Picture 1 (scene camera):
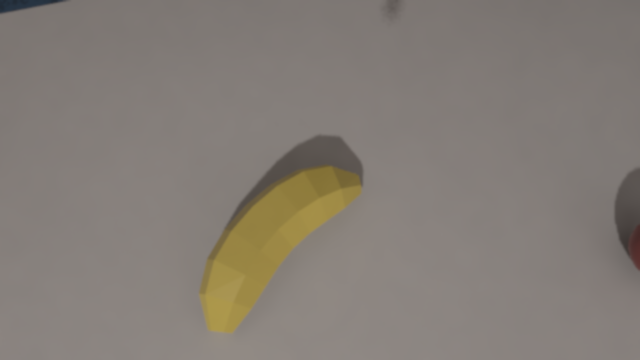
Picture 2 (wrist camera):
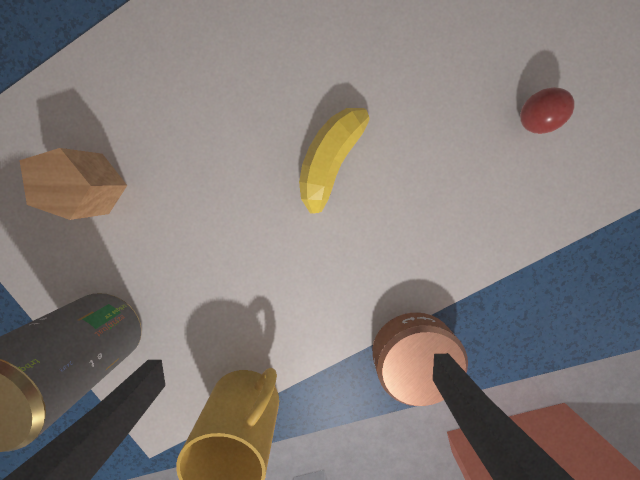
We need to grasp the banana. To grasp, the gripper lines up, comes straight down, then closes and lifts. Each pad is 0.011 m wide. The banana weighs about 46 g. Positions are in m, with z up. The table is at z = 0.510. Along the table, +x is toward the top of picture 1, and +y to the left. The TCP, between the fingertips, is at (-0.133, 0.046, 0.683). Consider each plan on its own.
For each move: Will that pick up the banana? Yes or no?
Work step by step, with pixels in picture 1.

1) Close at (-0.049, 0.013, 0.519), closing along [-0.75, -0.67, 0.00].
Open fingertips: (205, 160) and (334, 309)
Their height above the table: 0.009 m
Way in: clear.
The fingers overlap it by 0.019 m from their tips.
Width at the pads: 0.031 m
Once gripped, the pads press on it about 5° from head-on.
Weight: about 46 g
Center of mass: (274, 231), 0.003 m horizontally from the middle of where it's gripped
The pads can hold that.
Answer: Yes

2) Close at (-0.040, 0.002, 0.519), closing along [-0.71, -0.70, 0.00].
Open fingertips: (225, 147) and (363, 284)
Their height above the table: 0.009 m
Way in: clear.
The fingers overlap it by 0.018 m from their tips.
Width at the pads: 0.031 m
Once gripped, the pads press on it head-on.
Weight: about 46 g
Center of mass: (274, 231), 0.013 m horizontally from the middle of where it's gripped
The pads can hold that.
Answer: Yes

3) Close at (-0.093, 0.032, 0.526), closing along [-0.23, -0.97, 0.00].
Open fingertips: (105, 297) and (327, 354)
Their height above the table: 0.016 m
Way in: clear.
The fingers overlap it by 0.001 m from their tips.
They meet a corner or a slope.
That's too steep for friction to hold.
Answer: No

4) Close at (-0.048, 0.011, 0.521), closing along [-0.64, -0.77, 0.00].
Open fingertips: (197, 166) and (350, 294)
Their height above the table: 0.011 m
Way in: clear.
The fingers overlap it by 0.017 m from their tips.
Width at the pads: 0.031 m
Once gripped, the pads press on it head-on.
Weight: about 46 g
Center of mass: (274, 231), 0.003 m horizontally from the middle of where it's gripped
The pads can hold that.
Answer: Yes

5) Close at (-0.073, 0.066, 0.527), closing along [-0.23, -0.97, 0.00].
Open fingertips: (38, 251) and (248, 303)
Their height above the table: 0.017 m
Way in: a finger hits the banana at (252, 291).
Answer: No
